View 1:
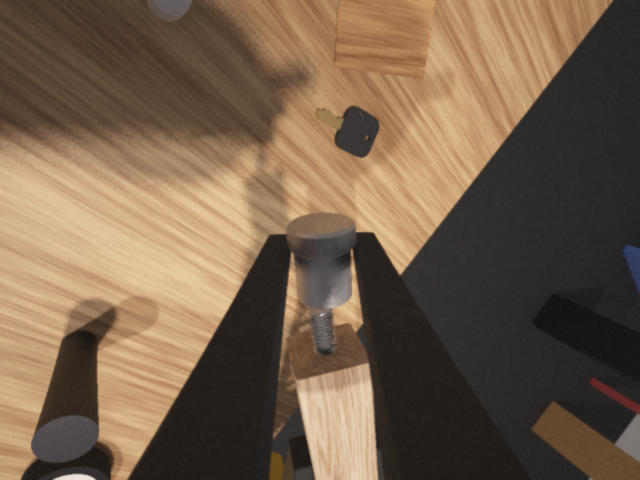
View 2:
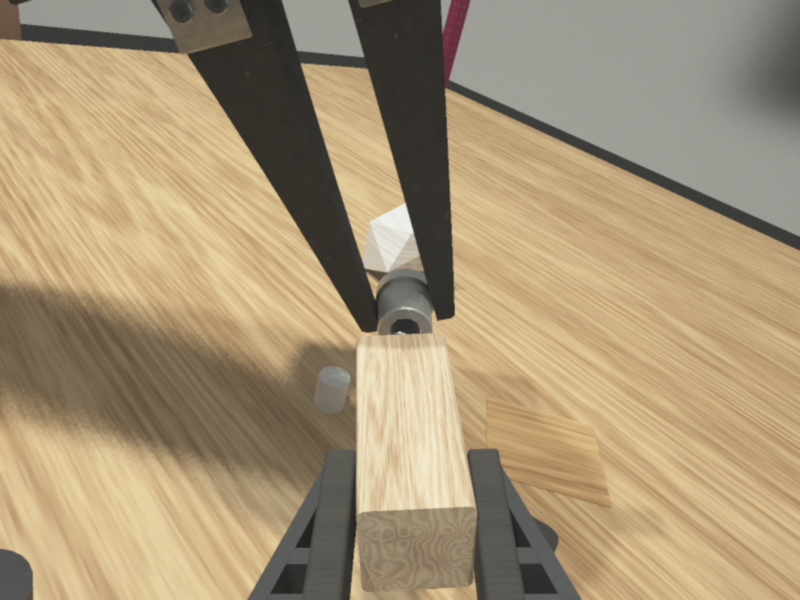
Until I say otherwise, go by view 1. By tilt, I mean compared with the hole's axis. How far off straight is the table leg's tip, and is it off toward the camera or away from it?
2°, away from the camera
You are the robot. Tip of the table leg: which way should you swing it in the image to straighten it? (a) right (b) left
a
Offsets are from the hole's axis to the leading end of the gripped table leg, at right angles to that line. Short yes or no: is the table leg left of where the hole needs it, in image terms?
Yes
